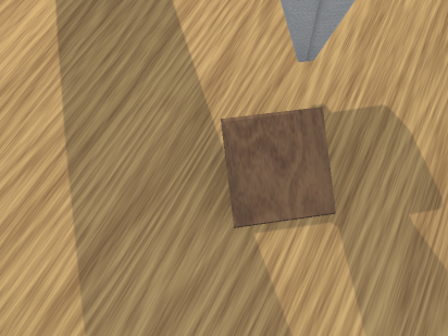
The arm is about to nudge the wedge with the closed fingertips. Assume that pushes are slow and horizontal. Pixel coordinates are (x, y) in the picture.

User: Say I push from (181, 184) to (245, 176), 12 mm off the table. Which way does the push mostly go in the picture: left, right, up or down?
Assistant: right

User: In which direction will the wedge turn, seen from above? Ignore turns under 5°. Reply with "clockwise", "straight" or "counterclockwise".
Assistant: counterclockwise
